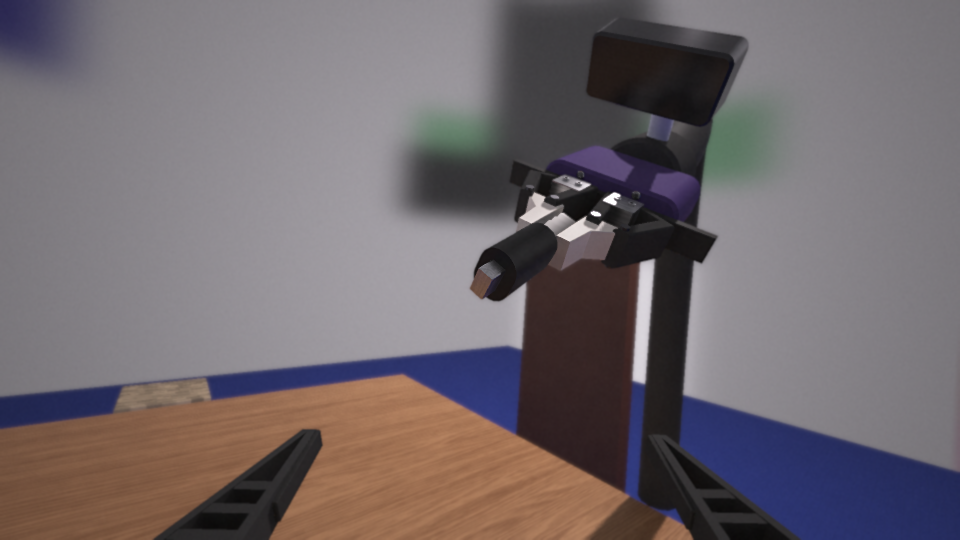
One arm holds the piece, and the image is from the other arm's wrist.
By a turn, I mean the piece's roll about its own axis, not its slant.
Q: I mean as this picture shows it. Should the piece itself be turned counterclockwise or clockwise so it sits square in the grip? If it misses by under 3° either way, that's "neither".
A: counterclockwise
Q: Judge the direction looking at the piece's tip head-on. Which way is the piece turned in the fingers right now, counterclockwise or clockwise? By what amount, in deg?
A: 14° clockwise
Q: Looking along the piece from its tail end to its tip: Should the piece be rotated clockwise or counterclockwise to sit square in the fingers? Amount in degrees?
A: 14° clockwise
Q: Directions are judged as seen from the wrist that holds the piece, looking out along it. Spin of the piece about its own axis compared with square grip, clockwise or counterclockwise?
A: counterclockwise
